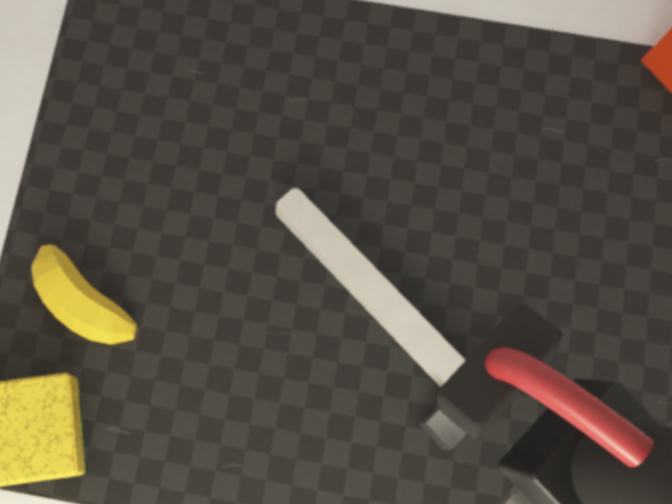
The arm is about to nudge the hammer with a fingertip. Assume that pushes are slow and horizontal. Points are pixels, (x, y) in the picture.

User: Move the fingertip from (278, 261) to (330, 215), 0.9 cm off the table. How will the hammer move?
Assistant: It slides, and turns clockwise by about 15° (seen from above).
